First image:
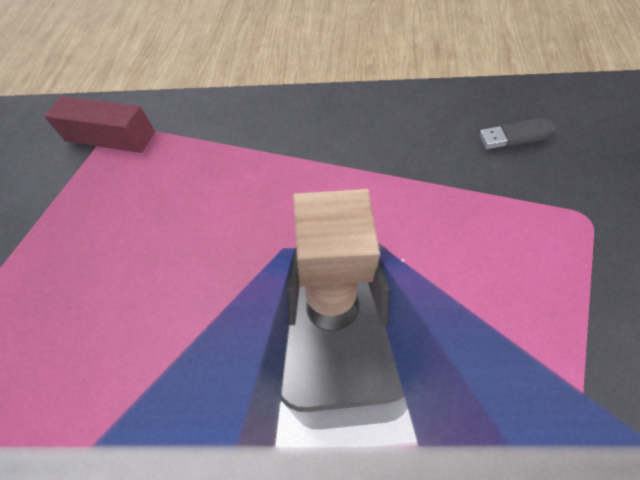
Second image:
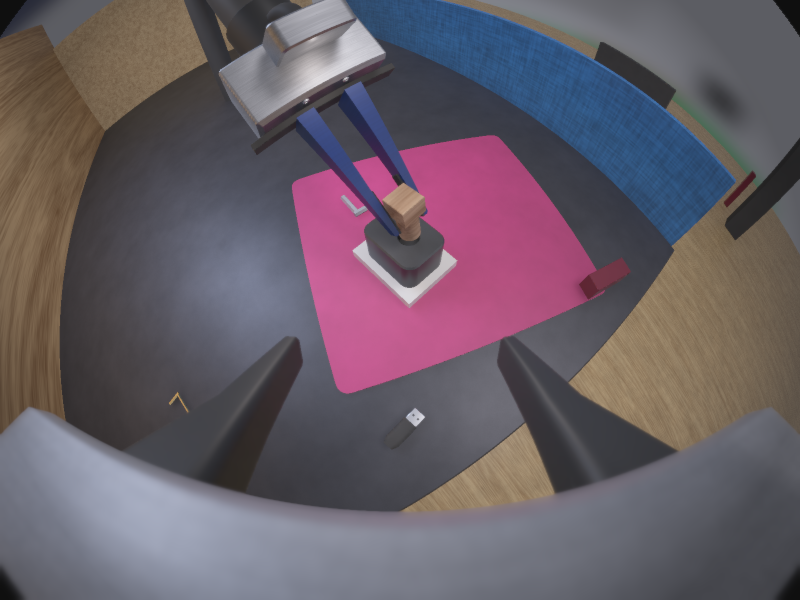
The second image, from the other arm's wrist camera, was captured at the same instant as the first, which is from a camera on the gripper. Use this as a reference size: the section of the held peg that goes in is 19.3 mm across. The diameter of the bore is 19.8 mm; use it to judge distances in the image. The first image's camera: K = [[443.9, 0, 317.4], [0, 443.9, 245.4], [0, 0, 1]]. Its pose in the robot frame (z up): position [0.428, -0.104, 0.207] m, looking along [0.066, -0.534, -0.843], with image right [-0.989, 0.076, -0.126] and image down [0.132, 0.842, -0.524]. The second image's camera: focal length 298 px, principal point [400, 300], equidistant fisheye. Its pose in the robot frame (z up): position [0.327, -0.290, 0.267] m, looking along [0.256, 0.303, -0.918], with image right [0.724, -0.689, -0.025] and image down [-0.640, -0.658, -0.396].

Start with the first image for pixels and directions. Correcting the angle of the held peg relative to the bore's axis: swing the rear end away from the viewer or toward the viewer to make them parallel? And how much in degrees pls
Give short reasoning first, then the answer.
Tip at [330, 291]
30 mm back along its center line: [333, 252]
If it were straight, that would be at [321, 251]
The difference has a component of 3.3 px toward the viewer
At about 2.66 px/mm, that's 3.3 / 2.66 = 1.2 mm
Its rear end leans asin(1.2 / 30) = 2° that way, so its tip points away from the viewer
So: 2° away
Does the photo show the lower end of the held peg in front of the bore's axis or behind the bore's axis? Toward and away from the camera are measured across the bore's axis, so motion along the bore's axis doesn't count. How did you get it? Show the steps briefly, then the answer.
The first image: tip at [330, 291], bore at [332, 305]
The second image: tip at [409, 231], bore at [408, 236]
Let g be the gap along the axis, d the offset away from the first image's camera, and s the offset to the right in the first image
s ≈ 0.5 mm
In the first image it looks 5.0 mm out along the axis: 0.42 g + 0.91 d = 5.0
In the second image it looks 3.9 mm out along the axis: 0.58 g - 0.51 d - 0.63 s = 3.9
Solving: g = 8.6 mm, d = 1.5 mm
So: Behind
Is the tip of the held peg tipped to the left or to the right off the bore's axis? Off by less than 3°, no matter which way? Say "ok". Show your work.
Tip at [330, 291]
30 mm back along its center line: [333, 252]
If it were straight, that would be at [321, 251]
The difference has a component of 11.3 px to the right
At about 3.12 px/mm, that's 11.3 / 3.12 = 3.6 mm
Its rear end leans asin(3.6 / 30) = 7° that way, so its tip points to the left
So: Left
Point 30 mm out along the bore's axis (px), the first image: [323, 268]
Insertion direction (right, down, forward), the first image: [0.13, 0.52, 0.84]
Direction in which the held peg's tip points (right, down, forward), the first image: [0.00, 0.51, 0.86]
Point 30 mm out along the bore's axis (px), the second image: [408, 215]
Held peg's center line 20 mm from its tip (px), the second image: [407, 218]
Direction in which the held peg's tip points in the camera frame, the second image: [0.13, 0.33, 0.93]
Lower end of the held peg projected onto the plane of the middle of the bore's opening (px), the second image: [409, 237]
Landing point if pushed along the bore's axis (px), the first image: [333, 301]
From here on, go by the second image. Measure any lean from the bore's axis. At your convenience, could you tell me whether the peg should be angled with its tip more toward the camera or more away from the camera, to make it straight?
Toward
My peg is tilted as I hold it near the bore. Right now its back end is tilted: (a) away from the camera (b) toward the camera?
b
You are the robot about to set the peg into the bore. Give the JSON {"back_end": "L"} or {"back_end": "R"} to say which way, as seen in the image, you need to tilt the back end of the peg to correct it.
{"back_end": "R"}
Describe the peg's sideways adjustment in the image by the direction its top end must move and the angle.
Right, 6°
